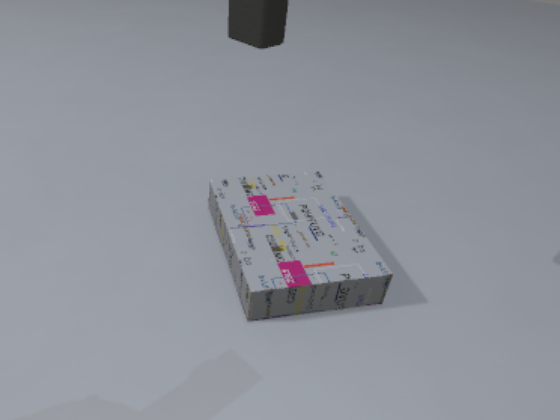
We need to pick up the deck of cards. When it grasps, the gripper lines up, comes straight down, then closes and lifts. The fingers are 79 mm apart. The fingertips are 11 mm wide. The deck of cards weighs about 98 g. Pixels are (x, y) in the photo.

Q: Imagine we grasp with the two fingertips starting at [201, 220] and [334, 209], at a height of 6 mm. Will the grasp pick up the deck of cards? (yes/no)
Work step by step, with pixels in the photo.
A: Way in: clear.
The fingers overlap it by 13 mm from their tips.
Width at the pads: 67 mm
Once gripped, the pads press on it head-on.
Weight: about 98 g
Center of mass: [288, 236], 26 mm horizontally from the middle of where it's gripped
The pads can hold that.
Answer: yes
